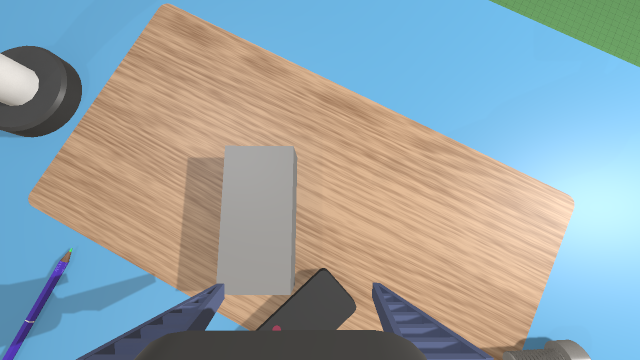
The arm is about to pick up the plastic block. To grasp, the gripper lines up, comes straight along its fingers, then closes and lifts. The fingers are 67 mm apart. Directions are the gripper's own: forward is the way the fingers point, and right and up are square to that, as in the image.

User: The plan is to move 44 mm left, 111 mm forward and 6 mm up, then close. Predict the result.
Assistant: It's held firmly, and lifts cleanly.

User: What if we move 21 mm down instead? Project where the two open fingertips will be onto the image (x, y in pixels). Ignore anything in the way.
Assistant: [226, 334] and [371, 334]

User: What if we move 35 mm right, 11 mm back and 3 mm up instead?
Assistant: [299, 295] and [460, 295]

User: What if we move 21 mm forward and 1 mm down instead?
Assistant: [237, 273] and [364, 273]
